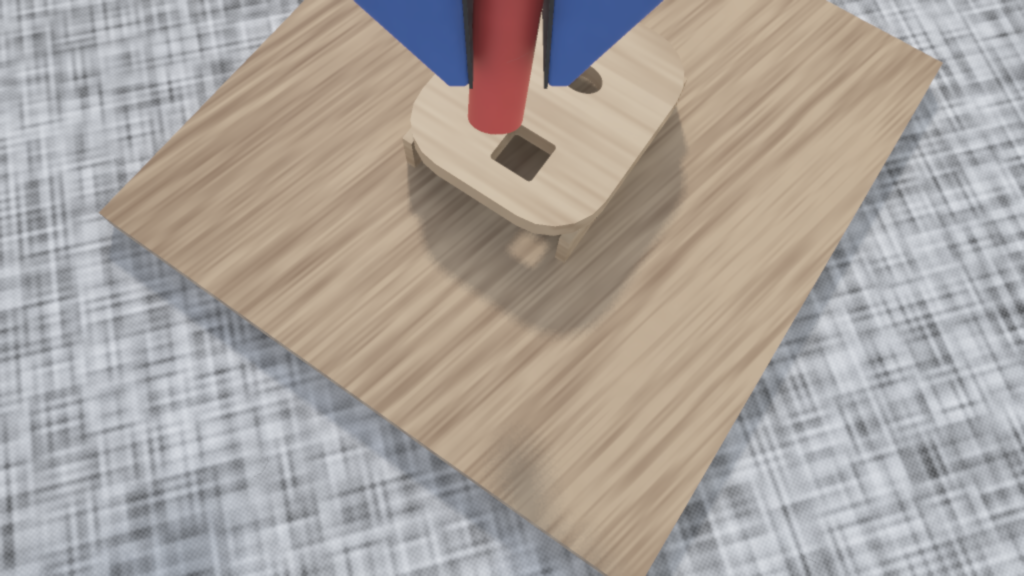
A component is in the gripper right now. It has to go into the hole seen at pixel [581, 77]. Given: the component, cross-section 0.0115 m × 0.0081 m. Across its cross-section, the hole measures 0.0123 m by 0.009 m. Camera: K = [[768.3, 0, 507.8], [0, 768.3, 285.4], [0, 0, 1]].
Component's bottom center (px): [495, 117]
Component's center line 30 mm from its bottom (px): [506, 21]
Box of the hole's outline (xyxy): [559, 61, 602, 93]
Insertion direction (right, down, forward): [-0.03, 0.34, 0.94]
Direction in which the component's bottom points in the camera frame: [-0.08, 0.34, 0.94]
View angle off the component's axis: 32 degrees
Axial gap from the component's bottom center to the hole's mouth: 34.0 mm
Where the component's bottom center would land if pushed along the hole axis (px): [493, 191]

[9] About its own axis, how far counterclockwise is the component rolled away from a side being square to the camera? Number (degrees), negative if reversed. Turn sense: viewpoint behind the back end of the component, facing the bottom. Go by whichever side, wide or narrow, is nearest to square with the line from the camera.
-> 5

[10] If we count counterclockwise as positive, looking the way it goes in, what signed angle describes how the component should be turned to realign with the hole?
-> -34°

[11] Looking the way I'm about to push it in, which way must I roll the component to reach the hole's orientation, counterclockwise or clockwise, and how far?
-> Clockwise, 34°.

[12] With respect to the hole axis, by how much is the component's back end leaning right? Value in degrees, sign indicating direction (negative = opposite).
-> 3

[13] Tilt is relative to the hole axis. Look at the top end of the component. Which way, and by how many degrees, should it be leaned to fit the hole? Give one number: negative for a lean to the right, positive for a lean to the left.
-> +3°

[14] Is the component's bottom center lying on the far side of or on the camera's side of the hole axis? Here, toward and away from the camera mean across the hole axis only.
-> Camera's side

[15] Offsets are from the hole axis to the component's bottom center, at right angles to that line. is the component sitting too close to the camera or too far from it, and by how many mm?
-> too close to the camera, 36.5 mm
